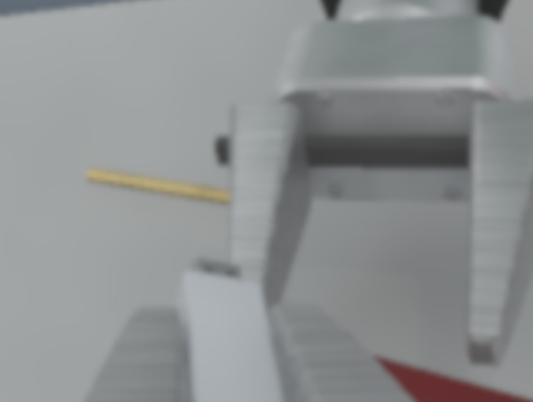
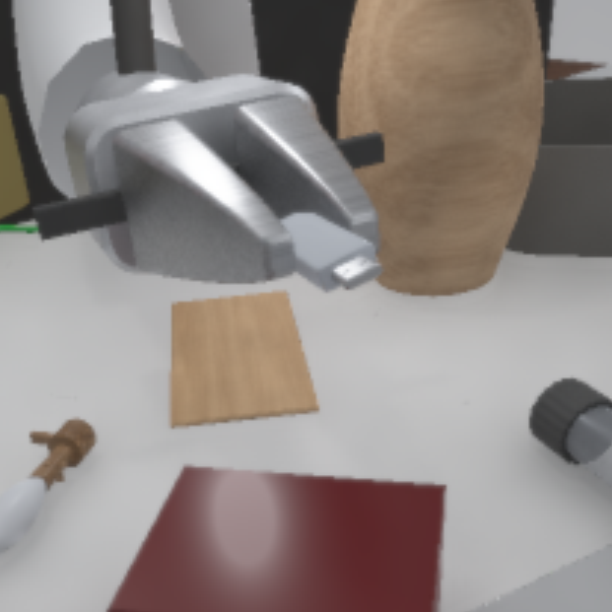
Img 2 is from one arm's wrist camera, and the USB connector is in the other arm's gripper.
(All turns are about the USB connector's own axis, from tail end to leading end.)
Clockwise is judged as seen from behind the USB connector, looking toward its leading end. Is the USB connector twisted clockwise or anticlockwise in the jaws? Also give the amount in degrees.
Clockwise, 13.8°
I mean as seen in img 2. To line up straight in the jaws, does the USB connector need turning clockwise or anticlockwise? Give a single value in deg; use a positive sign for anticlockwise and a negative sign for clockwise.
-13.8
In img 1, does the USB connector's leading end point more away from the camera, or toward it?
Away
